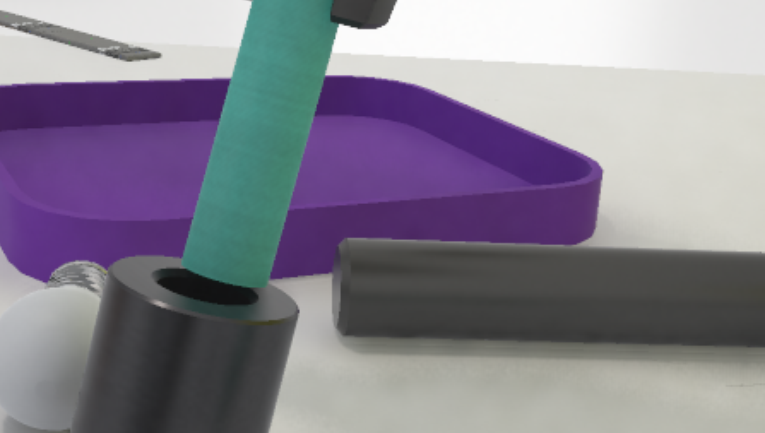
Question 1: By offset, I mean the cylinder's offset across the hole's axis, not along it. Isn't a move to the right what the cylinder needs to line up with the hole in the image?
No
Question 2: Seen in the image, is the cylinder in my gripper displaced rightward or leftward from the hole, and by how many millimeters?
Rightward, 1.9 mm
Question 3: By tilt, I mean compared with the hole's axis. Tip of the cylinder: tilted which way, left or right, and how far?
2° to the left
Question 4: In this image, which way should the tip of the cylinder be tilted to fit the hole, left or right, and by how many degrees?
Right, 2 degrees
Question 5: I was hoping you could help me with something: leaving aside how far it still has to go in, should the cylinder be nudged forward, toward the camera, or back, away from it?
forward
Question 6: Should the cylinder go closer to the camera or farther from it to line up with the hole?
Closer
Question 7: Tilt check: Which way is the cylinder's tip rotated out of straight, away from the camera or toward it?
The tip is rotated 4° toward the camera.
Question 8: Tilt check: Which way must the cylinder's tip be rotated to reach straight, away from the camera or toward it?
The tip must be rotated 4° away from the camera.
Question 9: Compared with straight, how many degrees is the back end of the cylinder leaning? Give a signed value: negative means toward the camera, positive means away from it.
+4°
